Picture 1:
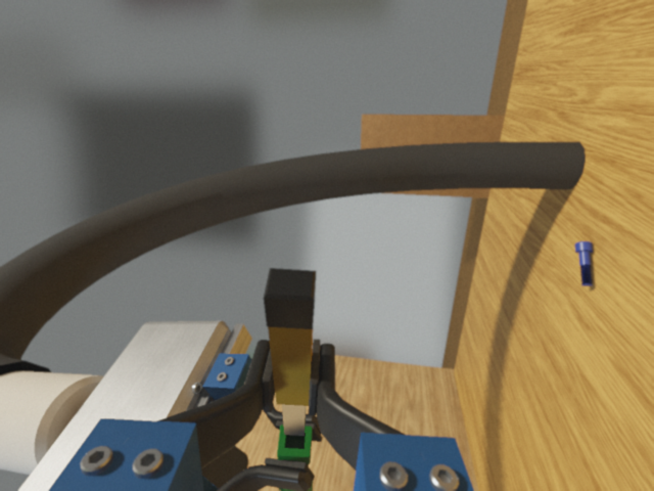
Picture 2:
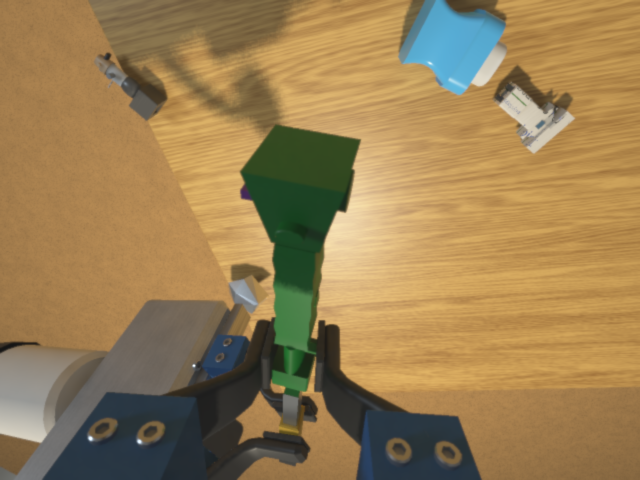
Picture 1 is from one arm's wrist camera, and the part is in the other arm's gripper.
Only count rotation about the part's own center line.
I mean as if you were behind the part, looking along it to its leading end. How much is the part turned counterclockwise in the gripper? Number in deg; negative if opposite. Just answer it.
-9.9
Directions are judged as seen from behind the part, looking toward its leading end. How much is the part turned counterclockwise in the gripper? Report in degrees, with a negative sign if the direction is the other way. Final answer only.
-9.9
